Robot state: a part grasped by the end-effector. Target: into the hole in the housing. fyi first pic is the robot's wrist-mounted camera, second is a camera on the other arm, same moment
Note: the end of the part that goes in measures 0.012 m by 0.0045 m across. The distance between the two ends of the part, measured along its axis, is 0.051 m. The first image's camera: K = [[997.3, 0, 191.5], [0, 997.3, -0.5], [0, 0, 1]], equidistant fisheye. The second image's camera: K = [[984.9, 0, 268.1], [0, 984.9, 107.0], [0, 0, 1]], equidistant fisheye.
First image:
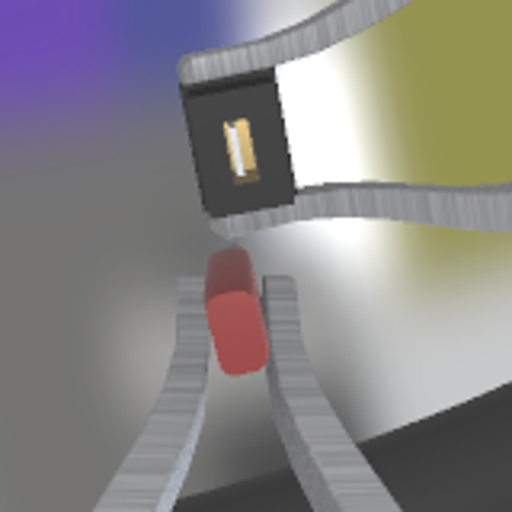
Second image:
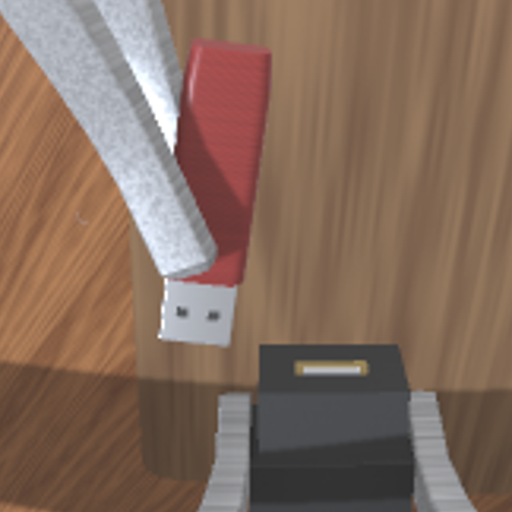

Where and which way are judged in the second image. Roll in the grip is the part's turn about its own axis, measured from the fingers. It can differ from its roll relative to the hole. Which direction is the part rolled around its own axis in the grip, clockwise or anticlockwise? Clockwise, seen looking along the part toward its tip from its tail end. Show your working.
Across its tip, its midline runs from (159, 333) to (229, 341)
Square in the fingers, that would run from (161, 329) to (228, 345)
So it's rolled about 15° anticlockwise
Answer: Anticlockwise

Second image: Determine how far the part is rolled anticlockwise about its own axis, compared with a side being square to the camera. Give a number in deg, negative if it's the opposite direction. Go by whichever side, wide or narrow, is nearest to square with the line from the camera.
+2

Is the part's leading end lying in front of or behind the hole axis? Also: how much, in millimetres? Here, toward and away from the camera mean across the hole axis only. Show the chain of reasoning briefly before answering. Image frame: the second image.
Tip at (194, 337), hole at (331, 368)
Gap along the axis ≈ 2.8 mm
Pushed straight in, it lands at (194, 351)
Its miss has a component of 16.6 px away from the viewer
Scale that way ≈ 2.77 px/mm
Offset = 16.6 / 2.77 = 6.0 mm
Answer: Behind, 6.0 mm

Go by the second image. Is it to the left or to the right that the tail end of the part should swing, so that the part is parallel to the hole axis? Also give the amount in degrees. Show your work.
Tip at (194, 337)
50 mm back along its center line: (230, 52)
If it were straight, that would be at (187, 49)
The difference has a component of 43.3 px to the right
At about 6.37 px/mm, that's 43.3 / 6.37 = 6.8 mm
Its tail end leans asin(6.8 / 50) = 8° that way, so its tip points to the left
Answer: Left, 8°
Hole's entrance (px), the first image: (241, 151)
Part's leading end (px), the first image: (234, 274)
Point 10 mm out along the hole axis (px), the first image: (243, 161)
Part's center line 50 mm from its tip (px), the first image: (236, 332)
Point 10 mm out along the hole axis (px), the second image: (333, 314)
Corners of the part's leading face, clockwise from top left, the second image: (160, 327), (229, 335), (229, 347), (159, 339)
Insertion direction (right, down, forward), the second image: [0.00, 0.97, 0.24]
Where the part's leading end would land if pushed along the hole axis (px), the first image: (233, 270)

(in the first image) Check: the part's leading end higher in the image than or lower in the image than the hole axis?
Lower

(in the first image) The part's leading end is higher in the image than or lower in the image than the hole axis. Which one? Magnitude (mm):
Lower, 24.0 mm

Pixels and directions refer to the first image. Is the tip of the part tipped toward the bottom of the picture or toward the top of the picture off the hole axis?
Down

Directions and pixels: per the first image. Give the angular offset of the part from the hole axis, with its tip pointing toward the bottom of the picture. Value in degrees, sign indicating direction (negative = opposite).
+8
